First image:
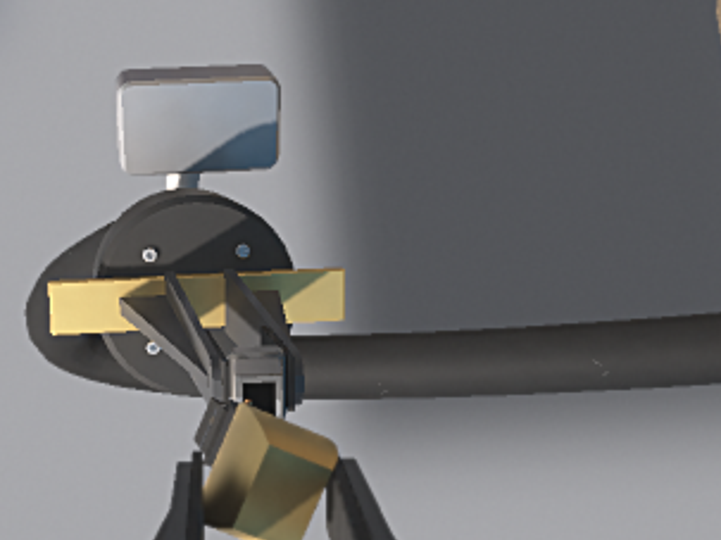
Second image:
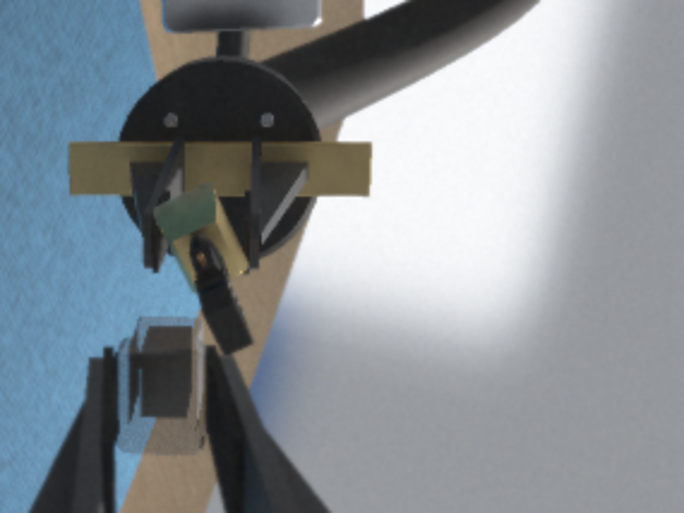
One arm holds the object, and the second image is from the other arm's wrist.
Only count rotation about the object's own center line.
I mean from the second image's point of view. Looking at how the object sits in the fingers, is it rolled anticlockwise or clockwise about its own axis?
anticlockwise
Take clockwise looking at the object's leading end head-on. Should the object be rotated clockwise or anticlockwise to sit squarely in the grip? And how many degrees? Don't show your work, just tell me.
24.6° clockwise
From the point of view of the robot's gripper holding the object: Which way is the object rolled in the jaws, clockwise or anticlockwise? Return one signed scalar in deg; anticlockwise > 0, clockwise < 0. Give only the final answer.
-24.6
